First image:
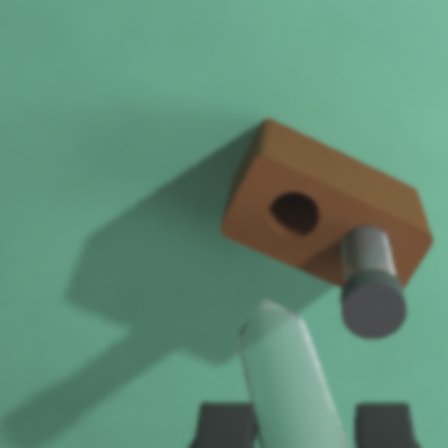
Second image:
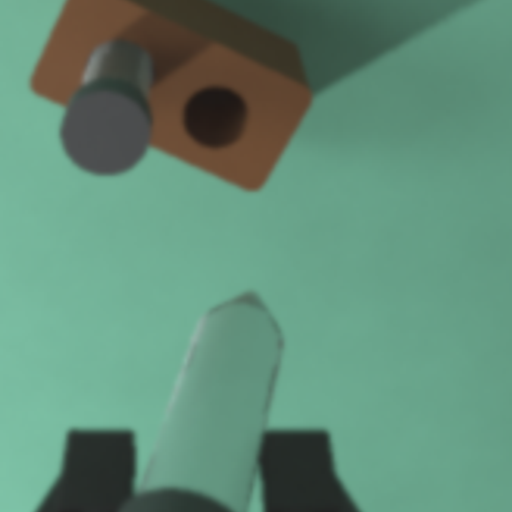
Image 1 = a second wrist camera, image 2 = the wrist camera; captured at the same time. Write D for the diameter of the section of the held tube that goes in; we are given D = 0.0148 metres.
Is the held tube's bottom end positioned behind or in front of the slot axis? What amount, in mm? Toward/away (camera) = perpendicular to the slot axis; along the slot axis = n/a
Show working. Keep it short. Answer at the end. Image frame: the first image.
The first image: leading end at (264, 306), slot at (293, 215)
The second image: leading end at (251, 299), slot at (215, 117)
Let g be the gap along the axis, d the offset away from the first image's camera, and s the offset to the right in the first image
s ≈ -6.1 mm
In the first image it looks 20.5 mm out along the axis: 0.42 g + 0.91 d + 0.03 s = 20.5
In the second image it looks 32.0 mm out along the axis: 0.36 g - 0.93 d - 0.1 s = 32.0
Solving: g = 66.6 mm, d = -8.0 mm
Final answer: in front, 8.0 mm
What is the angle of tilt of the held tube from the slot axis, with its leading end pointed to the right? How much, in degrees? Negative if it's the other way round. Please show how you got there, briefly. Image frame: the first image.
Leading end at (264, 306)
30 mm back along its center line: (286, 386)
If it were straight, that would be at (256, 388)
The difference has a component of 29.3 px to the right
At about 5.25 px/mm, that's 29.3 / 5.25 = 5.6 mm
Its rear end leans asin(5.6 / 30) = 11° that way, so its leading end points to the left
Final answer: -11
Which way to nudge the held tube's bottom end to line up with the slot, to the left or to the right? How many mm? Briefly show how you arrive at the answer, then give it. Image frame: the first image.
Leading end at (264, 306), slot at (293, 215)
Gap along the axis ≈ 67.0 mm
Pushed straight in, it lands at (275, 189)
Its miss has a component of 20.3 px to the left
Scale that way ≈ 3.34 px/mm
Offset = 20.3 / 3.34 = 6.1 mm
Final answer: right, 6.1 mm
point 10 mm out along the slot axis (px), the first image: (293, 229)
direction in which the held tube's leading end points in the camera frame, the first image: [-0.20, -0.48, 0.85]
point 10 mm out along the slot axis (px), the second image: (216, 133)
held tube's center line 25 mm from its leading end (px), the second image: (227, 382)
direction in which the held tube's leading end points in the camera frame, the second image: [0.18, -0.49, 0.85]
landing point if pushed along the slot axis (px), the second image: (238, 150)
